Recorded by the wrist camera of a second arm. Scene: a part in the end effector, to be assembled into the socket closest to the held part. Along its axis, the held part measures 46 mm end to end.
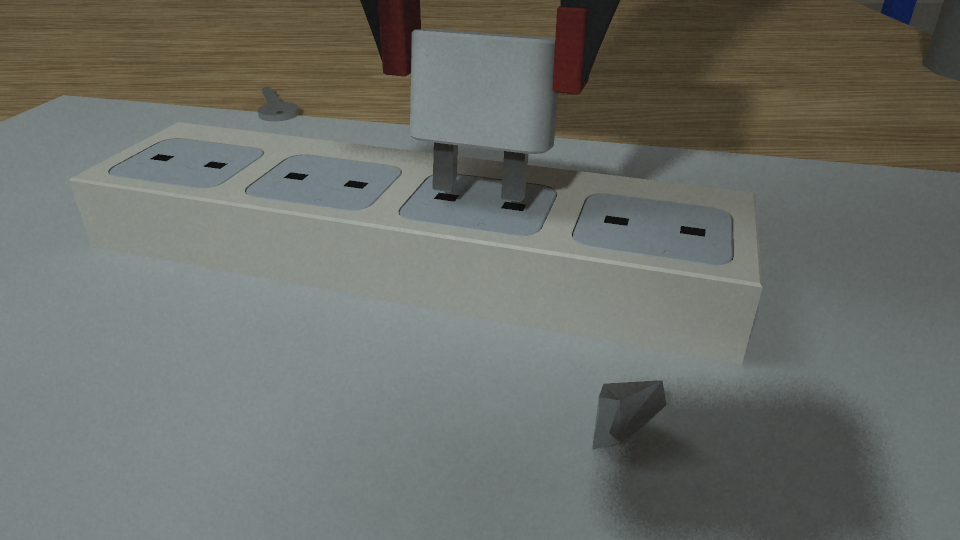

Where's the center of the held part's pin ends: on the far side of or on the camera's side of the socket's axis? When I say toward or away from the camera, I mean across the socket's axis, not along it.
Camera's side
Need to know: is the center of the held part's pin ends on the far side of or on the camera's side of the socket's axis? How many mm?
4.6 mm to the camera's side
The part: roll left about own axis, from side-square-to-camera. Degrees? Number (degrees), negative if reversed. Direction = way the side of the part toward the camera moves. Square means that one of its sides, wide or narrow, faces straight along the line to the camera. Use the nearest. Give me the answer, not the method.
18
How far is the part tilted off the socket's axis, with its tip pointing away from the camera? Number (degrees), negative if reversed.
-11
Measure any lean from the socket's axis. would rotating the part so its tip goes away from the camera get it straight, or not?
yes
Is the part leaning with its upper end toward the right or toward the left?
Its upper end is leaning toward the right.
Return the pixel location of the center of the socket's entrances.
(479, 201)
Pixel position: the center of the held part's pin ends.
(478, 194)
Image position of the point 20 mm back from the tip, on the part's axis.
(481, 128)
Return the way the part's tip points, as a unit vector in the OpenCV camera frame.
[-0.06, 0.93, 0.36]
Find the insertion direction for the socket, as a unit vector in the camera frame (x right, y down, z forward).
[0.00, 0.84, 0.54]
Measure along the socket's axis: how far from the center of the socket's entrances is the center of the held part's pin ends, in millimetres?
4.6 mm
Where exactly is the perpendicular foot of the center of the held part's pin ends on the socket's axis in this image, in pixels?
(479, 188)
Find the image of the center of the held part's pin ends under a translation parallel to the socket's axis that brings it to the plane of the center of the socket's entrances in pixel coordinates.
(478, 208)
